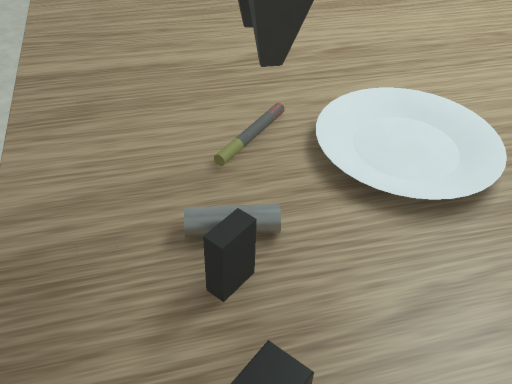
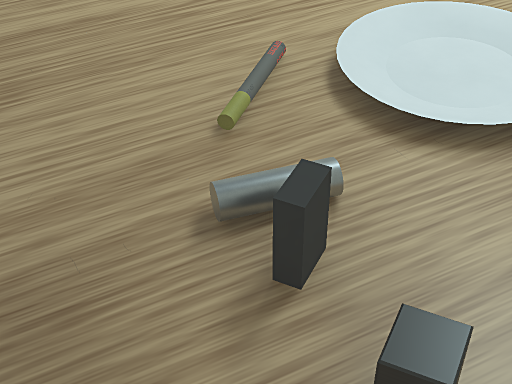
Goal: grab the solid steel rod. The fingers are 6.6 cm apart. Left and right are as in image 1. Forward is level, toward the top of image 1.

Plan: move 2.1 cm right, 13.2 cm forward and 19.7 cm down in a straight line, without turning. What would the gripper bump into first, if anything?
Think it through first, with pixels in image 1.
Path of the gripper's tip: [261, 44] to [271, 142]
Height above the table: 20.0 cm to 0.3 cm
After 22.3 cm, a finger hits the marker at [260, 122].
Answer: The marker
